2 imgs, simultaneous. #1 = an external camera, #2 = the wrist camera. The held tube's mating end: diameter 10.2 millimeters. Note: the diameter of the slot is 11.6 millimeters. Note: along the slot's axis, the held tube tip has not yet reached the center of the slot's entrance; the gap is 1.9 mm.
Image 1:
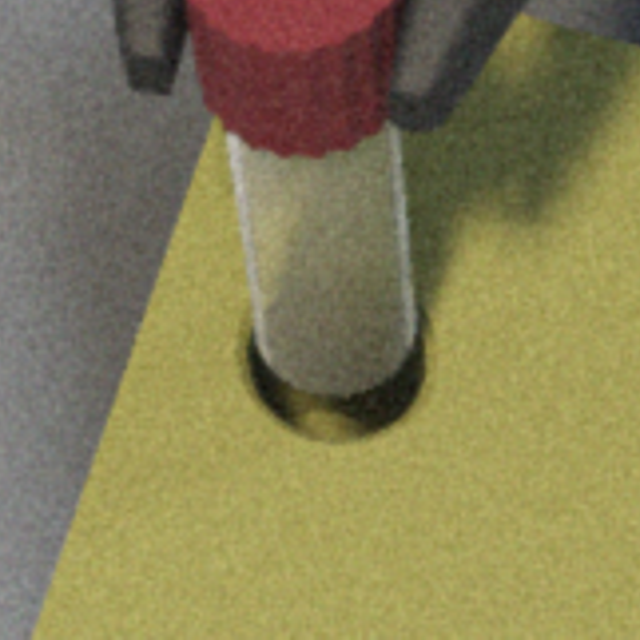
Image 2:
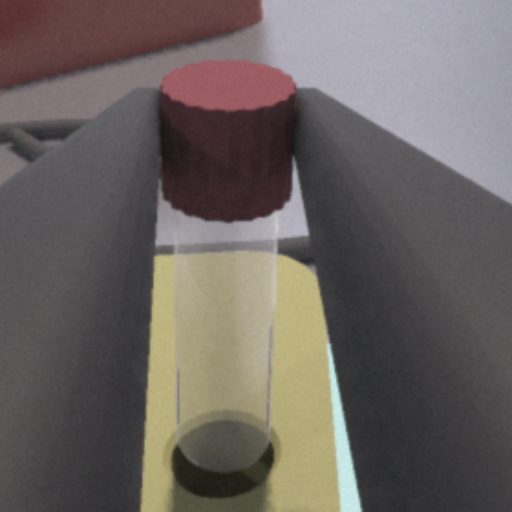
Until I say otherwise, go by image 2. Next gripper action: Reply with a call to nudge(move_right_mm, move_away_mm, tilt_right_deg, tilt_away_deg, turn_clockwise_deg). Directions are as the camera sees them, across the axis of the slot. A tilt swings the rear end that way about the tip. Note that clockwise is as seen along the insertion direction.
nudge(-0.3, 0.4, -7, -1, 0)
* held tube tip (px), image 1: (335, 331)
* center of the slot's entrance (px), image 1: (337, 352)
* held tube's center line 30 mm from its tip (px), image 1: (306, 74)
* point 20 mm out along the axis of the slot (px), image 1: (357, 188)
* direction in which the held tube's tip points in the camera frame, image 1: [0.10, 0.66, 0.75]
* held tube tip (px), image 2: (222, 441)
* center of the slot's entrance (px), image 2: (221, 451)
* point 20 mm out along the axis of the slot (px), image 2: (201, 301)
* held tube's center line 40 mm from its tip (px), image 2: (227, 103)
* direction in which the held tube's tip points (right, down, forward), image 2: [0.00, 0.93, 0.36]
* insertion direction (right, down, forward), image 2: [0.12, 0.92, 0.38]
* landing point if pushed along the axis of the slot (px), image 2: (224, 454)
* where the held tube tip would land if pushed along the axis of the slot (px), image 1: (334, 346)
